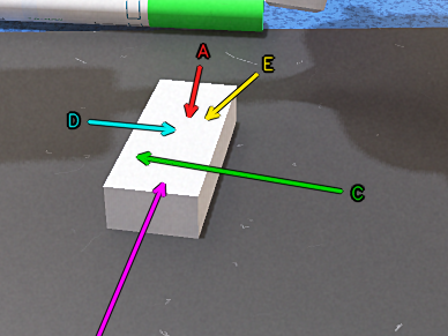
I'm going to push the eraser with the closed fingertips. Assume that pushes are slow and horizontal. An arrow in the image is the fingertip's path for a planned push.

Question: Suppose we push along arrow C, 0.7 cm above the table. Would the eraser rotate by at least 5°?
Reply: Yes.
